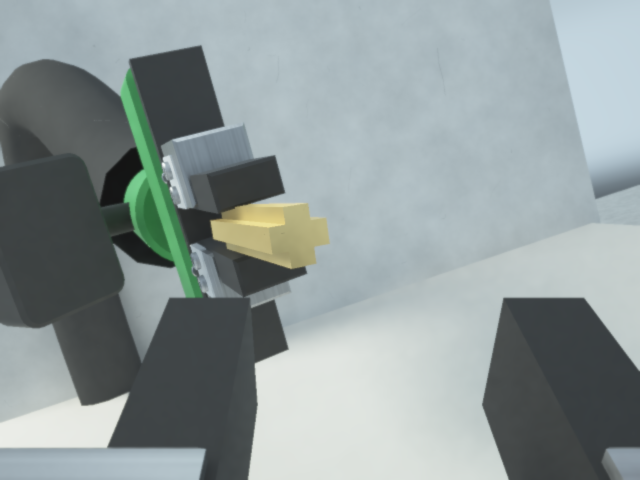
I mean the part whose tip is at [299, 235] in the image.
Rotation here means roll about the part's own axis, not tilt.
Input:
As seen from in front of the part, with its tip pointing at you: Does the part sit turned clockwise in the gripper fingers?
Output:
yes

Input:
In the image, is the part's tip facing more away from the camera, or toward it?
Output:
toward

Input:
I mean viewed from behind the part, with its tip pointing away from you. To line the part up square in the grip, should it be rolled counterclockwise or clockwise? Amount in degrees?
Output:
clockwise, 8 degrees
